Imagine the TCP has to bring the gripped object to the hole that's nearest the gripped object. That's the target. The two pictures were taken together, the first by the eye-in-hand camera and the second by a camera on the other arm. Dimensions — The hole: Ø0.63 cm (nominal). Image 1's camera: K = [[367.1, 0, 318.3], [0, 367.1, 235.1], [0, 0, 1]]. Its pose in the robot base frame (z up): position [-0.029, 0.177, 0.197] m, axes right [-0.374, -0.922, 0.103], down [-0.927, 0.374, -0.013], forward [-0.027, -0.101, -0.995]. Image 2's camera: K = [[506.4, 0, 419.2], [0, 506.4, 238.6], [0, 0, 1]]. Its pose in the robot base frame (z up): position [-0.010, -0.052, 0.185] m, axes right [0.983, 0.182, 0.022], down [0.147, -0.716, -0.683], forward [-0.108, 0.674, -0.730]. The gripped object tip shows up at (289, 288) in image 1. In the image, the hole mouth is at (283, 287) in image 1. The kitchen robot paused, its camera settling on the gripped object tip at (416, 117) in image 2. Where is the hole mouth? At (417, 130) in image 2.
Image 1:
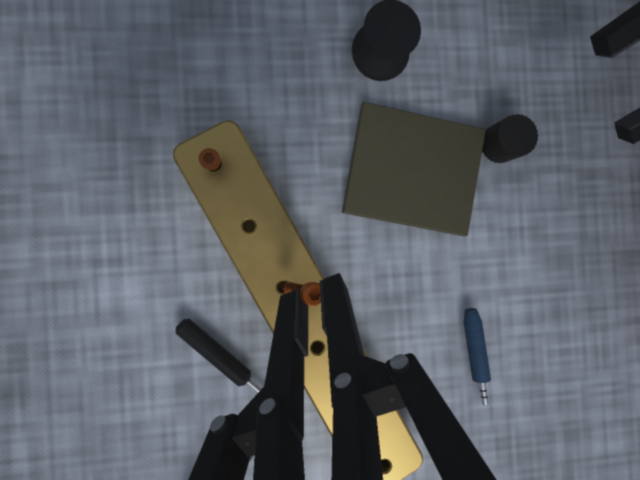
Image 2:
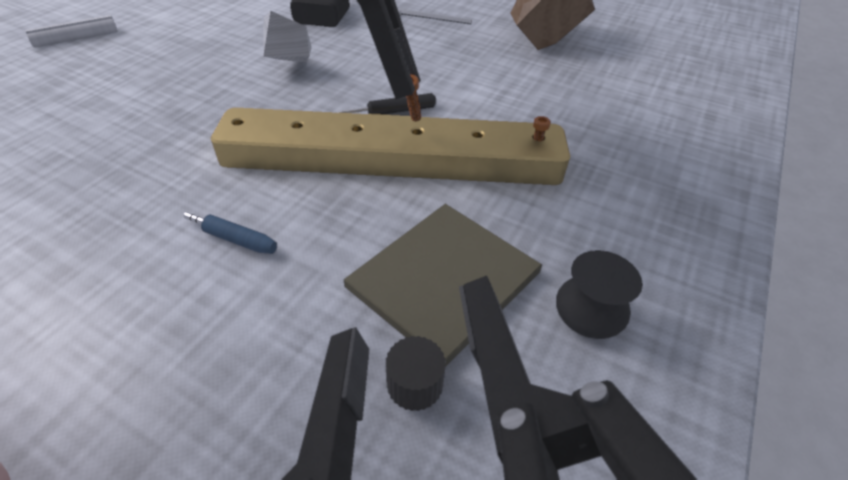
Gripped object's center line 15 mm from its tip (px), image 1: (301, 291)
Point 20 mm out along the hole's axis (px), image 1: (283, 293)
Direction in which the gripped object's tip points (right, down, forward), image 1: [-0.42, 0.05, 0.91]
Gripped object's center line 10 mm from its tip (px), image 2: (413, 105)
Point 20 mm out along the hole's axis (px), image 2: (418, 99)
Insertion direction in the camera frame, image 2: [-0.02, 0.68, 0.73]
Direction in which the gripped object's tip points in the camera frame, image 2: [0.12, 0.43, 0.89]
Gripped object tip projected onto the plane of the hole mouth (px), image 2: (416, 133)
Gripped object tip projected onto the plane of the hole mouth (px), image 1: (288, 285)
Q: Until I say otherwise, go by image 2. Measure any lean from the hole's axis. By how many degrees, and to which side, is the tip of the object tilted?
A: 8° to the right
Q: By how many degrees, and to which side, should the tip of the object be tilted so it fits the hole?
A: 8° to the left
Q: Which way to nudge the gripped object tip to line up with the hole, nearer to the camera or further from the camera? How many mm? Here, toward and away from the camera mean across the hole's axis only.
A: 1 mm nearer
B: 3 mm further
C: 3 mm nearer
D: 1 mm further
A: B
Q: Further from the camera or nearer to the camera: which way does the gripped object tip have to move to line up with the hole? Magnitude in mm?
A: Further, 3 mm
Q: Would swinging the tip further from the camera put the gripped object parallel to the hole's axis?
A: No
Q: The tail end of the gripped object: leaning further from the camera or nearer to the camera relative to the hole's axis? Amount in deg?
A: Nearer, 17°
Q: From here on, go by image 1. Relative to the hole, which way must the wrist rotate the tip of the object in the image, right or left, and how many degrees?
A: Right, 19 degrees
